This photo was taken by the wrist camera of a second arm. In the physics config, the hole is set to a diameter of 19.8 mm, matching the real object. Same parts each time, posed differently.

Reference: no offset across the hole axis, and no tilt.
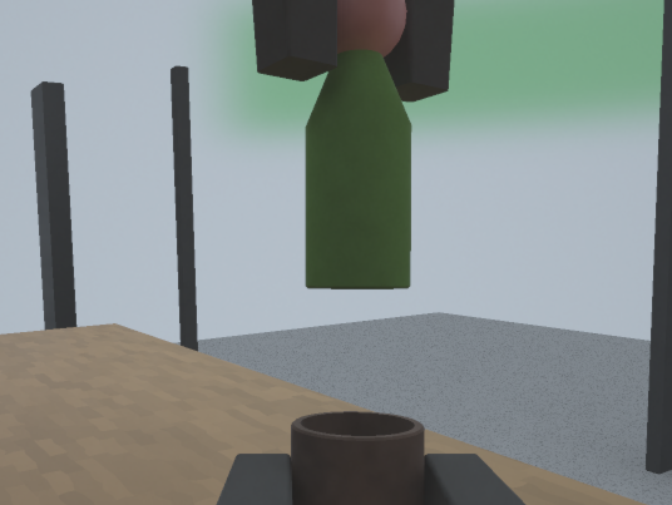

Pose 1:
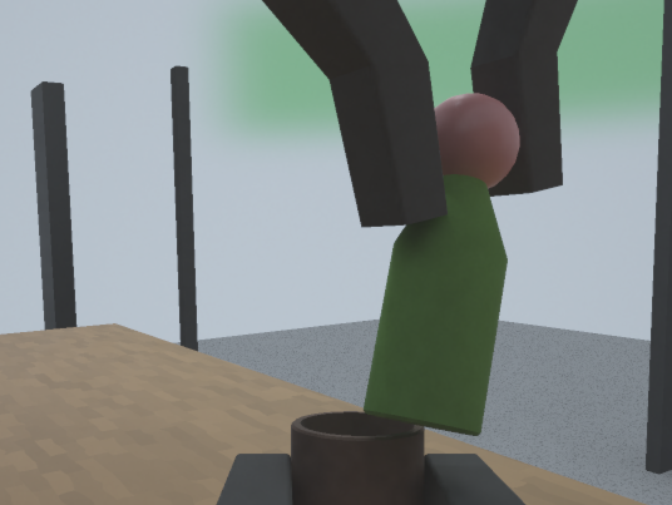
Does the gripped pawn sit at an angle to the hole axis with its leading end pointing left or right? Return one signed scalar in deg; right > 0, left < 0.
-10

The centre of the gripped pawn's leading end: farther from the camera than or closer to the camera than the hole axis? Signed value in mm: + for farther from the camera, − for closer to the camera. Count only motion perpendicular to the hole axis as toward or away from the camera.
-11.6

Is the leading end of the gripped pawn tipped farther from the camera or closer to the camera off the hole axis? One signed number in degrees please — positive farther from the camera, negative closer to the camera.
-12

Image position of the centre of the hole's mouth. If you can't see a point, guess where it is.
(357, 423)

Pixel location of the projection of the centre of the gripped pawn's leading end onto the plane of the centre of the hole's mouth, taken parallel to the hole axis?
(420, 440)

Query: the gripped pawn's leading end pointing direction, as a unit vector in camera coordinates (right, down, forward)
[-0.20, 0.97, -0.15]

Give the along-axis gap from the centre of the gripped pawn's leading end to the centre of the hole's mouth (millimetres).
2.5 mm

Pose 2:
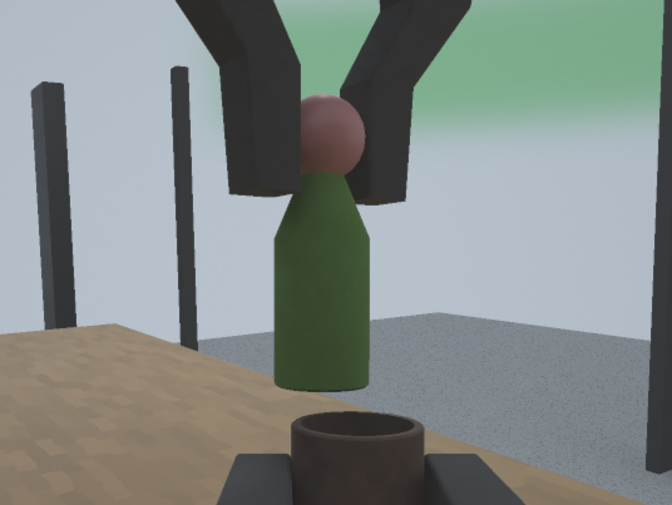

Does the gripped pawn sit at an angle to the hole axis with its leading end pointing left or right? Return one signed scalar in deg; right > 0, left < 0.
0

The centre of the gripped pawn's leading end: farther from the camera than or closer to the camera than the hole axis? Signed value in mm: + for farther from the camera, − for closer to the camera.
10.8

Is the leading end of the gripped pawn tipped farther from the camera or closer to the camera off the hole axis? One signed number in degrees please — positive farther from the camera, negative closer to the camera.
0

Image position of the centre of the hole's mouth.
(357, 423)

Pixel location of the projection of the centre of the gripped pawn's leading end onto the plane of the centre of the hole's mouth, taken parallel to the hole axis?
(321, 411)

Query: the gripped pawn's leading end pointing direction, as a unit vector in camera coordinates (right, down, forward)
[0.00, 1.00, 0.03]

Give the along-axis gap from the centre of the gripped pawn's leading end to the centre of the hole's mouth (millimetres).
4.9 mm

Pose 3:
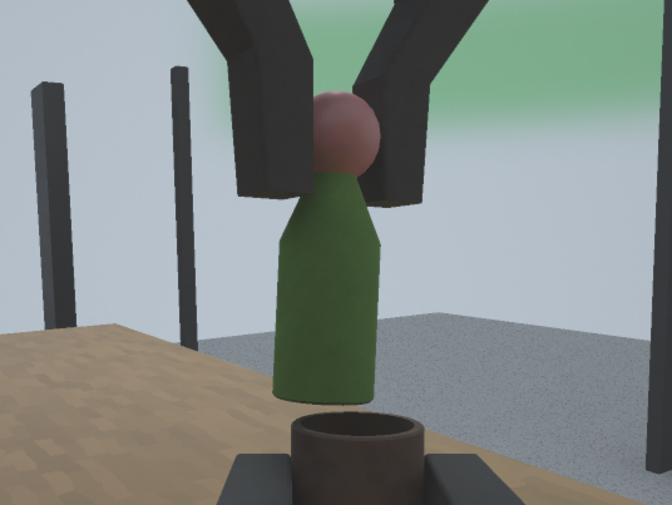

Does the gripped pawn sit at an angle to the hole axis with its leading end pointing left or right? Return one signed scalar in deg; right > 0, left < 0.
-2

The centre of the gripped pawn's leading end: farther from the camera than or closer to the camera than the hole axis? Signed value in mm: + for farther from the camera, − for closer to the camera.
2.7

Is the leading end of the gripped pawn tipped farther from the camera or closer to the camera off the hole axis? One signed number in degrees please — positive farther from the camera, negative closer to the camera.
-2

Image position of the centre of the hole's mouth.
(357, 423)

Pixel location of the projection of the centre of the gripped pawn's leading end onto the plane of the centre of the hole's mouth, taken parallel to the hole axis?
(322, 419)

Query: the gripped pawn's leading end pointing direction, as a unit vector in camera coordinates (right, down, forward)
[-0.05, 1.00, 0.00]

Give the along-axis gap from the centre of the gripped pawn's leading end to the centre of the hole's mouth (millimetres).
3.8 mm
